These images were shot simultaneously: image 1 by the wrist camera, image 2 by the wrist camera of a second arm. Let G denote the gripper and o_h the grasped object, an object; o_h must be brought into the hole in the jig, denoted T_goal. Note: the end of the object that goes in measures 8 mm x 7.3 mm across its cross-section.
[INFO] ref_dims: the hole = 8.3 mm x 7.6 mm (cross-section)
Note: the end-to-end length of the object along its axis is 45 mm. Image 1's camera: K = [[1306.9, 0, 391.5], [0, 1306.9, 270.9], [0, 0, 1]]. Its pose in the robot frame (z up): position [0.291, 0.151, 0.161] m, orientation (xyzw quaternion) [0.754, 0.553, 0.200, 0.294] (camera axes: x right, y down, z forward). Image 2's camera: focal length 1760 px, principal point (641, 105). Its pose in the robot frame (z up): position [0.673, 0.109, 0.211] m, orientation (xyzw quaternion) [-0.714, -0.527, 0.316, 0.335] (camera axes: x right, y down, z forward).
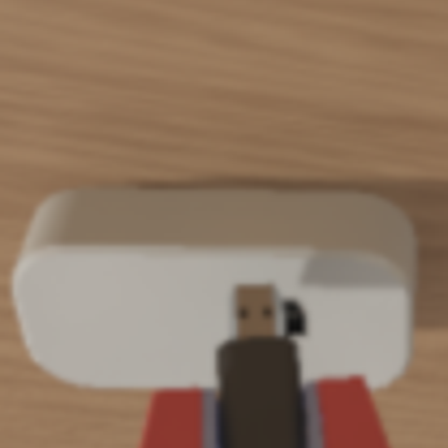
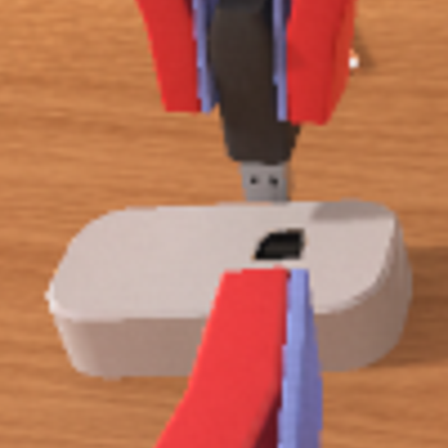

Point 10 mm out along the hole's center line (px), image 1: (272, 363)
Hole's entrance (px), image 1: (278, 317)
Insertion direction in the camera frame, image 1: [0.02, -0.66, 0.75]
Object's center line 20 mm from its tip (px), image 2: (260, 107)
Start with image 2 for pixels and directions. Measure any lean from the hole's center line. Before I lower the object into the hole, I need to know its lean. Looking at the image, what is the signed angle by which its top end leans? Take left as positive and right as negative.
-5°
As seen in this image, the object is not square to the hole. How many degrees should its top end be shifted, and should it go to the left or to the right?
5 degrees, to the left
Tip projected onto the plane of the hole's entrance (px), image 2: (279, 213)
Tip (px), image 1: (254, 299)
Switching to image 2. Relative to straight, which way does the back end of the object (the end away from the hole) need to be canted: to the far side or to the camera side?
Far side
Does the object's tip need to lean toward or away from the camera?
It needs to lean toward the camera.
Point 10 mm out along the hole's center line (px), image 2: (268, 201)
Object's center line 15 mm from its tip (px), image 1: (259, 380)
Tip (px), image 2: (272, 189)
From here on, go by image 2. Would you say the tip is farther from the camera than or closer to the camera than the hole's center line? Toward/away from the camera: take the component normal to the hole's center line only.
Farther
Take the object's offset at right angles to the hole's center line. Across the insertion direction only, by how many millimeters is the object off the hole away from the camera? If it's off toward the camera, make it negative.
+9.3 mm
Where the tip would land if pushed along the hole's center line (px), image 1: (258, 273)
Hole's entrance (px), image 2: (280, 245)
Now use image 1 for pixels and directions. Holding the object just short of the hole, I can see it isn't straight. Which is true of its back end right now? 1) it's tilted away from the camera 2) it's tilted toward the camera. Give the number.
1
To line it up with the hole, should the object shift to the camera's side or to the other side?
the other side
